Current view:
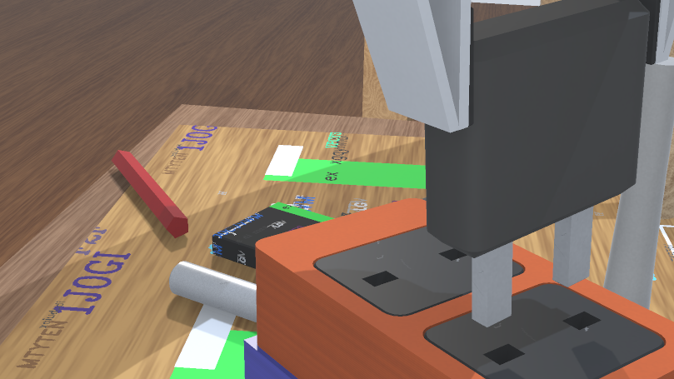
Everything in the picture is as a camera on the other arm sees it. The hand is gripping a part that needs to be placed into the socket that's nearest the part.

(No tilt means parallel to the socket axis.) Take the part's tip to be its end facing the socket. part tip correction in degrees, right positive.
-4

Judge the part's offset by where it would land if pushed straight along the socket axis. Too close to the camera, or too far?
Too far.

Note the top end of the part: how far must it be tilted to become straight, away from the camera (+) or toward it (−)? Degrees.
3°

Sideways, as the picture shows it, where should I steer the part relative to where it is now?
Further right
